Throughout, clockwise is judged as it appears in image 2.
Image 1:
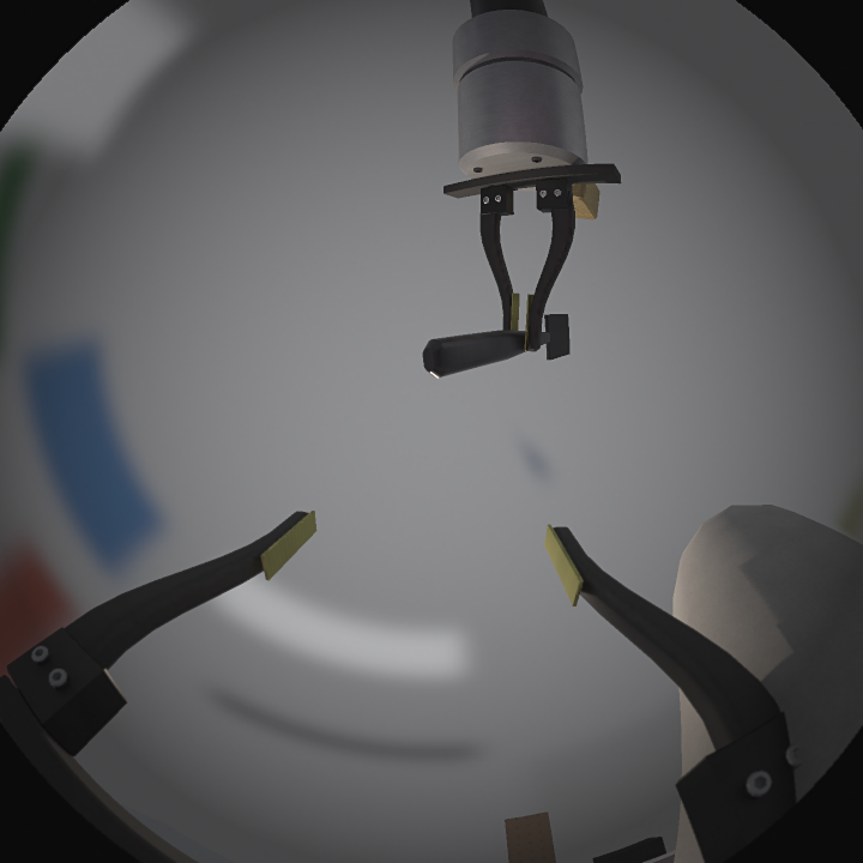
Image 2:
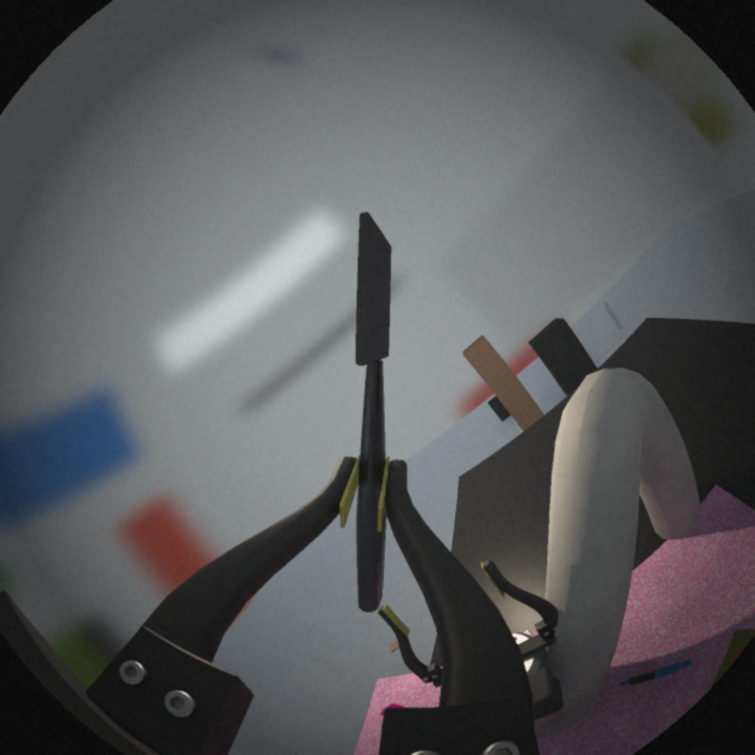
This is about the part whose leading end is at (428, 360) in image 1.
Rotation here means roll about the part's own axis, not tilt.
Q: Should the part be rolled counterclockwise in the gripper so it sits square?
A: Yes

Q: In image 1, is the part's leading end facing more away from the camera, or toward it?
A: Toward
